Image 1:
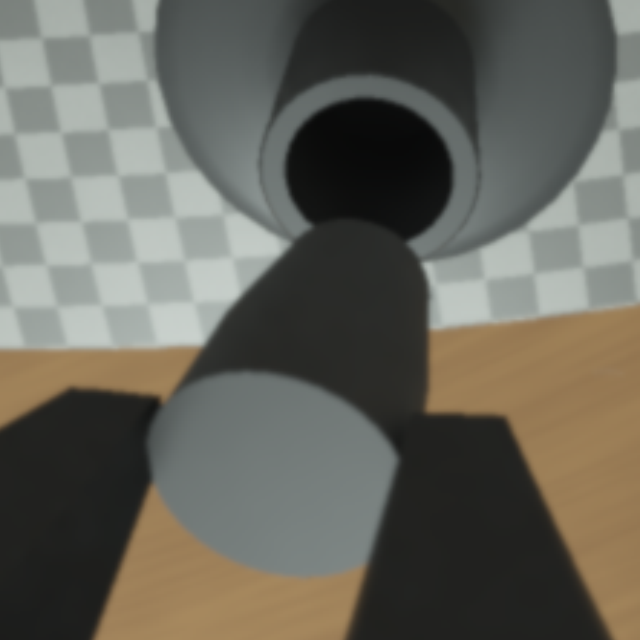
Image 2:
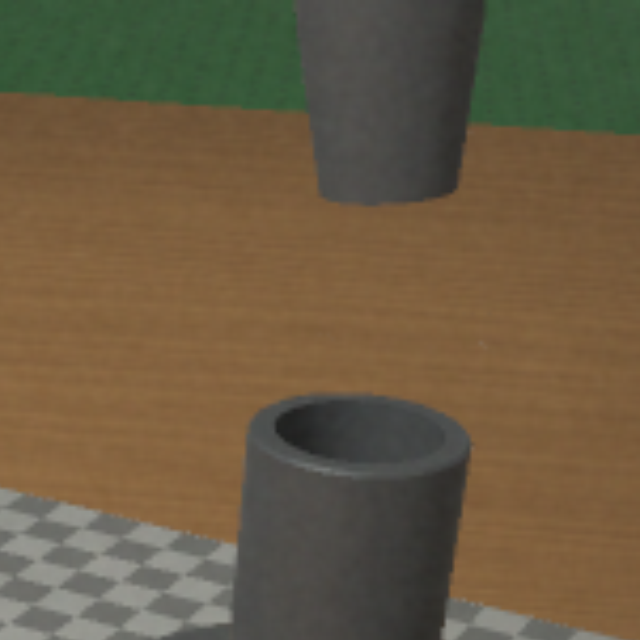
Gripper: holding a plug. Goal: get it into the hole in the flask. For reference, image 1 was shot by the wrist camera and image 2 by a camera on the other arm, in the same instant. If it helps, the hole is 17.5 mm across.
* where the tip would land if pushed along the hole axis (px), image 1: (368, 175)
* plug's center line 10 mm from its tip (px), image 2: (389, 75)
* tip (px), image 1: (355, 285)
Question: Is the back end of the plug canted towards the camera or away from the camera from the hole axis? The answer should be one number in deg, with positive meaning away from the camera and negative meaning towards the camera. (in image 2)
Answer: 4
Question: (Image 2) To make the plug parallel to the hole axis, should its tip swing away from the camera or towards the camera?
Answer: away
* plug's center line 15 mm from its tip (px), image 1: (318, 374)
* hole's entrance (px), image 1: (368, 174)
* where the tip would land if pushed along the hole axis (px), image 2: (359, 431)
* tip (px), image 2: (388, 190)
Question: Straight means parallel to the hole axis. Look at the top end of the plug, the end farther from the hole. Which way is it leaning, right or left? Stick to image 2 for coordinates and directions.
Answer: Left
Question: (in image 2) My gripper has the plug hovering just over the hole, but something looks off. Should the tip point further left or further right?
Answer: Further left.
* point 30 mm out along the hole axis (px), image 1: (350, 322)
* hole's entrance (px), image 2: (359, 431)
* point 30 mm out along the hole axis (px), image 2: (397, 117)
